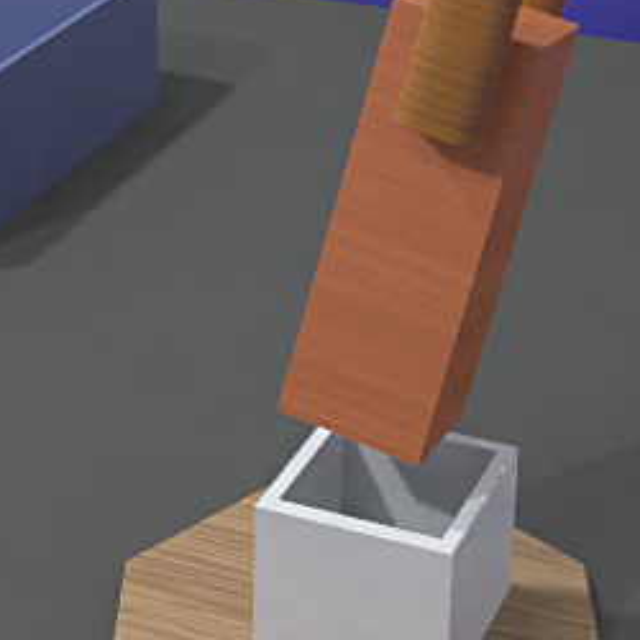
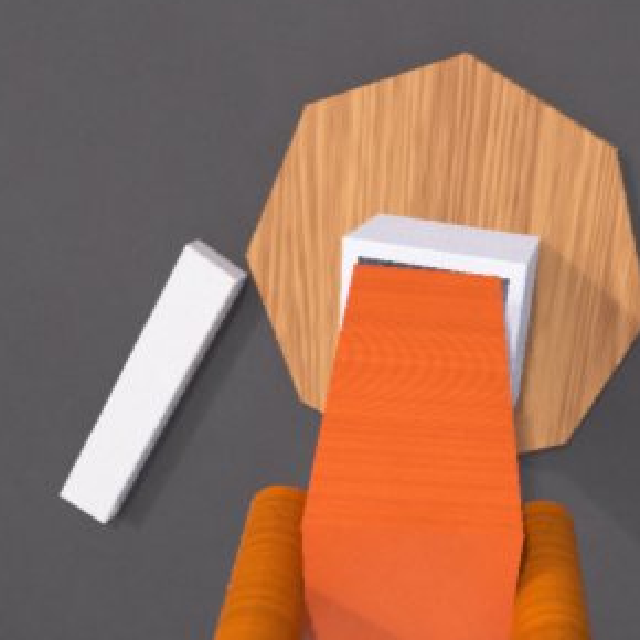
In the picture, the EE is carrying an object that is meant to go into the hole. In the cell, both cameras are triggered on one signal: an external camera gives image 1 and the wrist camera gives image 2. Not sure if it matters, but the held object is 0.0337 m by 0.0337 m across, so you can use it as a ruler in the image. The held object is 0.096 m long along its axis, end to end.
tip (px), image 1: (371,413)
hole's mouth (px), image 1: (390,474)
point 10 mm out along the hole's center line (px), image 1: (392,435)
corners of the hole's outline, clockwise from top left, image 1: (343,415), (498,451), (442,539), (277,499)
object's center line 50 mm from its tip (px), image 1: (431,208)
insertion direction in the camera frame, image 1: [-0.04, 0.95, 0.30]
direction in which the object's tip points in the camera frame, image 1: [-0.27, 0.95, 0.18]
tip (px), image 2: (423,337)
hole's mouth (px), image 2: (426,343)
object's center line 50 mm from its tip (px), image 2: (417,452)
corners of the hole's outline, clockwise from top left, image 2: (357,255), (509,278), (491,424), (350,402)
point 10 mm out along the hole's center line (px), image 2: (419,354)
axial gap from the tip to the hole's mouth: 13.5 mm
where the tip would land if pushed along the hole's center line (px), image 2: (434,322)
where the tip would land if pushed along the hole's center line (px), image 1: (369,466)
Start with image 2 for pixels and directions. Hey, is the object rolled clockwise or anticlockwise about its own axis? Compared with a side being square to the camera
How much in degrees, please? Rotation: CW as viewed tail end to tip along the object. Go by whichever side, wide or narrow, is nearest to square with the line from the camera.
0°
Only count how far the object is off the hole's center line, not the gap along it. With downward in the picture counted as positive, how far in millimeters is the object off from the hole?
-5.4 mm
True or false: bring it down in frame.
True
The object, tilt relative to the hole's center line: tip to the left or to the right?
left
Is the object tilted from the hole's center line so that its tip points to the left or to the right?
left
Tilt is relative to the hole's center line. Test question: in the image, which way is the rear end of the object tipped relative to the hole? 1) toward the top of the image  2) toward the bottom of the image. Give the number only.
2
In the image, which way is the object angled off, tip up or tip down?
Tip up
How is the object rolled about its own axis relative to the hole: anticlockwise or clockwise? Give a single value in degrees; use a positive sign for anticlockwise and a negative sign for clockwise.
1
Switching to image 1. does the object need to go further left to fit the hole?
no
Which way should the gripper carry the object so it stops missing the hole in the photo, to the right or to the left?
It should carry it to the right.
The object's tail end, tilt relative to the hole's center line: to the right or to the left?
right
